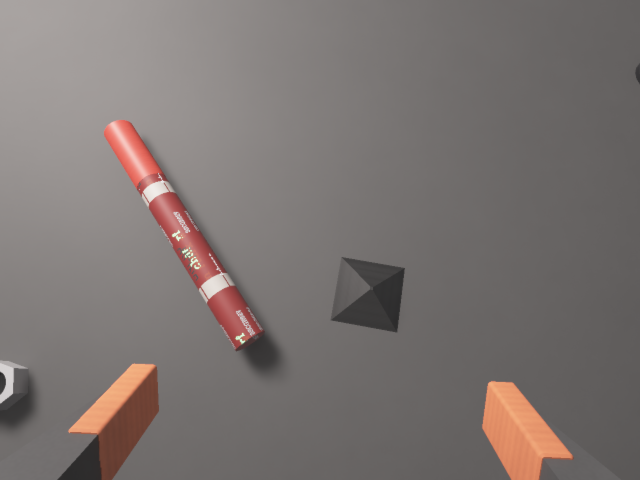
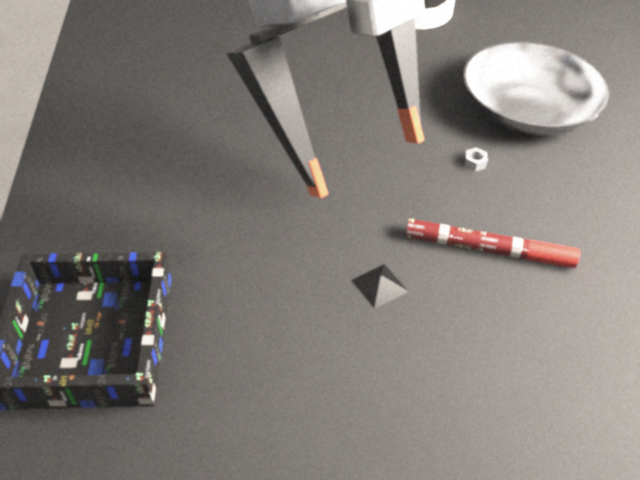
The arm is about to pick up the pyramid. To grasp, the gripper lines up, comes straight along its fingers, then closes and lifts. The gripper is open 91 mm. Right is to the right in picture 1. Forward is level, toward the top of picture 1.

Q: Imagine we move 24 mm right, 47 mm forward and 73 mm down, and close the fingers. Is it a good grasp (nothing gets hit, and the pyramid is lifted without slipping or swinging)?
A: No

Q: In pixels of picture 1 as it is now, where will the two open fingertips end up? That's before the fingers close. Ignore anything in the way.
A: (276, 282) and (463, 291)

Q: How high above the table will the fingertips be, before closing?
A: 9 mm
